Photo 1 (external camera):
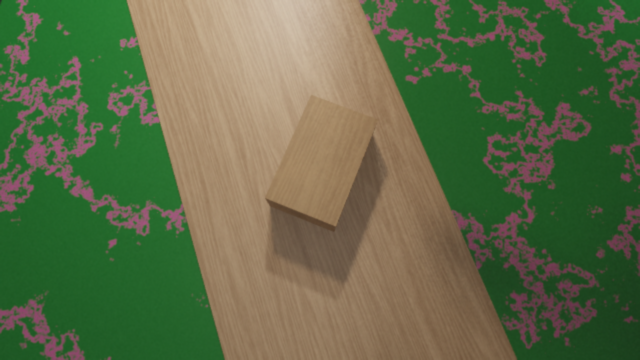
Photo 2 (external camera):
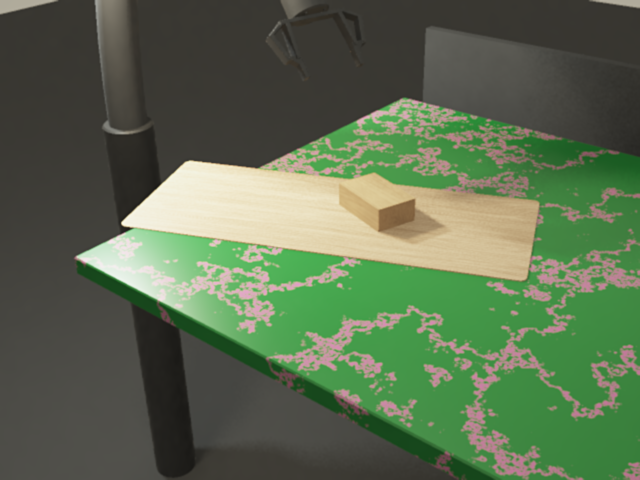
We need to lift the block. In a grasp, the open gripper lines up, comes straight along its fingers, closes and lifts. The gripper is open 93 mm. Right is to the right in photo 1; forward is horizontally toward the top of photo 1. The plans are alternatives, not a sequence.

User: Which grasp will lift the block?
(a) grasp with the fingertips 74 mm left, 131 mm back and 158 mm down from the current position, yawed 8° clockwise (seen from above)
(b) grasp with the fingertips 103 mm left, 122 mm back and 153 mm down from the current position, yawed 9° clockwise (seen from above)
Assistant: (a)
